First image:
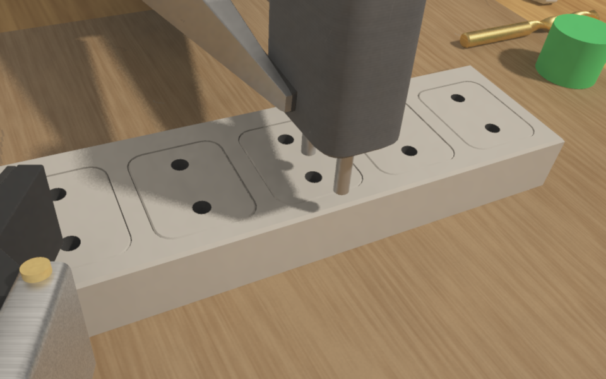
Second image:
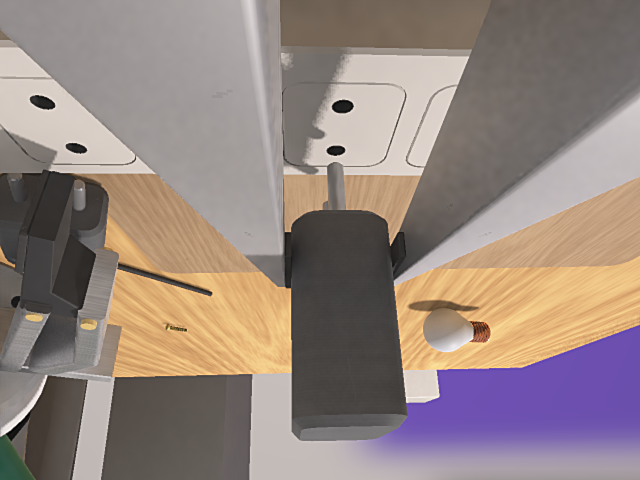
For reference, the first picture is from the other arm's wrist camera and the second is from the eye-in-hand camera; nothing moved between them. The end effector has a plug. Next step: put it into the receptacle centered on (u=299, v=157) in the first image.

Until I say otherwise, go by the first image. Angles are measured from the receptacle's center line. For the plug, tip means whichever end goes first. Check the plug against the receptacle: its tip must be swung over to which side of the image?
Left
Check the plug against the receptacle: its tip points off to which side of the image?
Right
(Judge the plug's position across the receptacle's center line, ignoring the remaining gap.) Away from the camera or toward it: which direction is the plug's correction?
Away from the camera.
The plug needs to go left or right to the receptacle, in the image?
Left
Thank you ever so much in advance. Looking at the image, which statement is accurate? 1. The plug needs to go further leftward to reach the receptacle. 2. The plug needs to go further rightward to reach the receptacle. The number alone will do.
1
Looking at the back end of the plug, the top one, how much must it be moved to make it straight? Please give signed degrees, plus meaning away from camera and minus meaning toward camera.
-3°
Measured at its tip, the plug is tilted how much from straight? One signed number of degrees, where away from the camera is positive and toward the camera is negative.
-3°
